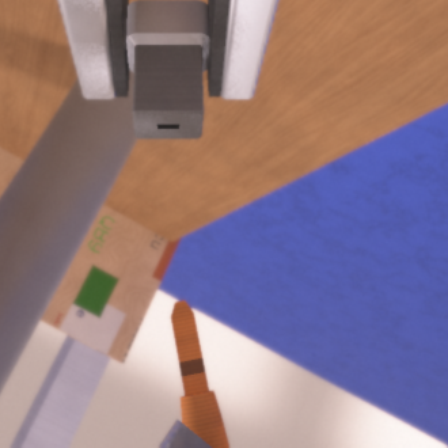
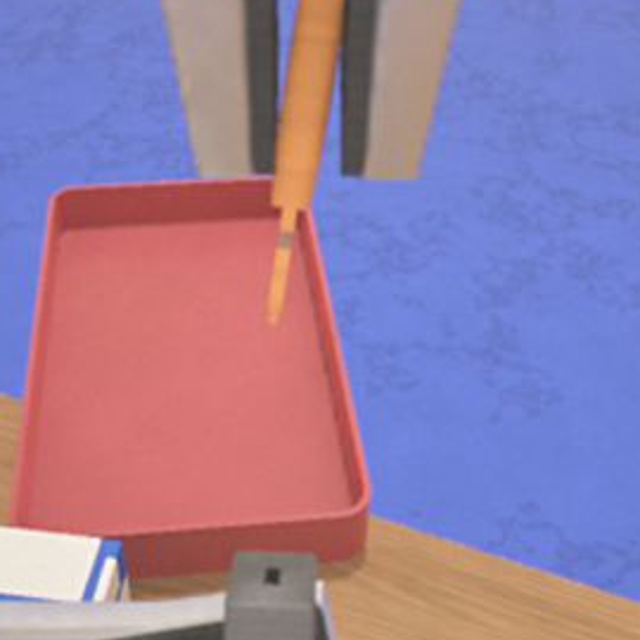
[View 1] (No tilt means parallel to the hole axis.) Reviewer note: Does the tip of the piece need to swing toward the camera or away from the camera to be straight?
The tip needs to swing 7.6° away from the camera.
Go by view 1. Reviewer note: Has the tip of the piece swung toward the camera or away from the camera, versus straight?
The tip has swung 7.6° toward the camera.
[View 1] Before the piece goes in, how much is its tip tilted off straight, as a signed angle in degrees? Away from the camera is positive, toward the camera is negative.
-7.6°
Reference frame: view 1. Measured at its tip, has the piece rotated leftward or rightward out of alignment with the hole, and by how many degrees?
Leftward, 10.6°
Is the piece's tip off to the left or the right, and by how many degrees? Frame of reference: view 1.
The left, 10.6°
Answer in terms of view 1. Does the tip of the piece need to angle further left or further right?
Further right
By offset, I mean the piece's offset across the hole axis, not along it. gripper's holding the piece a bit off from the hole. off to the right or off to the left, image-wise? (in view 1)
to the right
